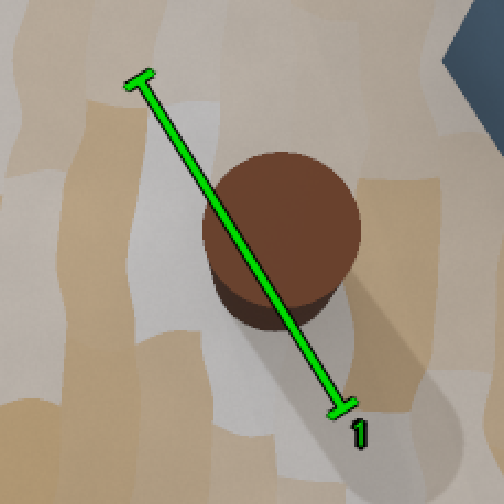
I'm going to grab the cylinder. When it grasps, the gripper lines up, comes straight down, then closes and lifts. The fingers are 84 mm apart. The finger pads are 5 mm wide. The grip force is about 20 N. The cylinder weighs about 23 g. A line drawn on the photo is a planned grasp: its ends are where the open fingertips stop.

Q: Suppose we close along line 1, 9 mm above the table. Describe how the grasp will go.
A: It's held firmly, and lifts cleanly.
